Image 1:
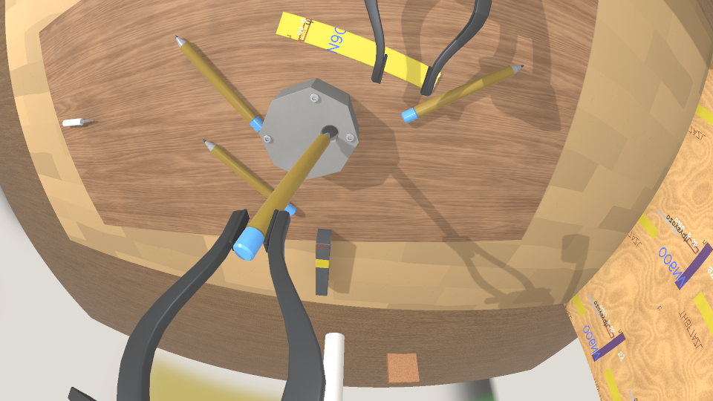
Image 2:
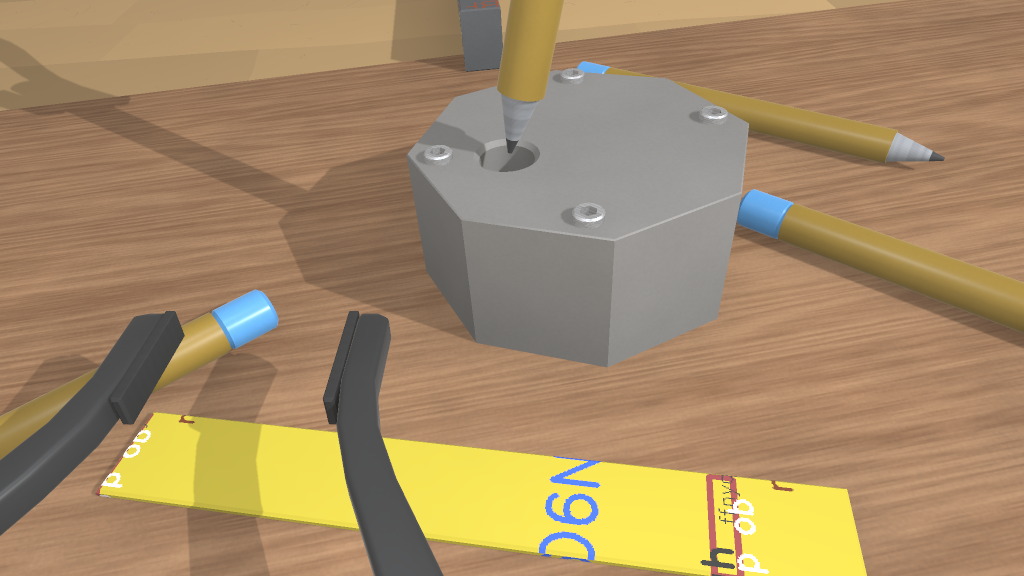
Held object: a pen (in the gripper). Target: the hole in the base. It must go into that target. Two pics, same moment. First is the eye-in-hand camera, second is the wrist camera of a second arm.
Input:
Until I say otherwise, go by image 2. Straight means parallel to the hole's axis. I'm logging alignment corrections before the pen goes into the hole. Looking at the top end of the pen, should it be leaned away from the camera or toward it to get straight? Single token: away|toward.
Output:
toward
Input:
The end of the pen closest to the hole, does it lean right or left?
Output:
It leans left.
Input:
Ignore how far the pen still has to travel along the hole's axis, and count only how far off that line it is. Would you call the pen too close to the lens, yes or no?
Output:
Yes
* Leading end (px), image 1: (329, 132)
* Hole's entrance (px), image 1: (330, 133)
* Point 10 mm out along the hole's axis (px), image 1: (329, 139)
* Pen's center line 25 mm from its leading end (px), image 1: (318, 146)
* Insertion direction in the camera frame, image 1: [0.00, -0.61, 0.80]
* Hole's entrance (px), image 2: (506, 154)
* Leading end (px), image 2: (509, 152)
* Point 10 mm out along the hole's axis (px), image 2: (504, 115)
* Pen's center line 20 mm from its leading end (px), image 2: (524, 69)
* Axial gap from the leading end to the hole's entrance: 1.4 mm
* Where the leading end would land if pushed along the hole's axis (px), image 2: (510, 157)
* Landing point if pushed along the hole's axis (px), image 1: (329, 132)
